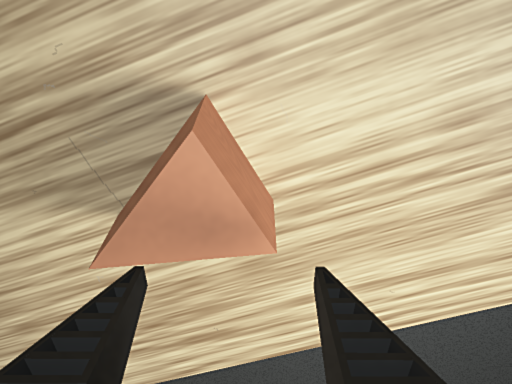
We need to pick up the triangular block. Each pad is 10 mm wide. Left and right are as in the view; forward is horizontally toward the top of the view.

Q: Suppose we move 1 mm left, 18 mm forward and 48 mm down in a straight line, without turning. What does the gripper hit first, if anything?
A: The triangular block
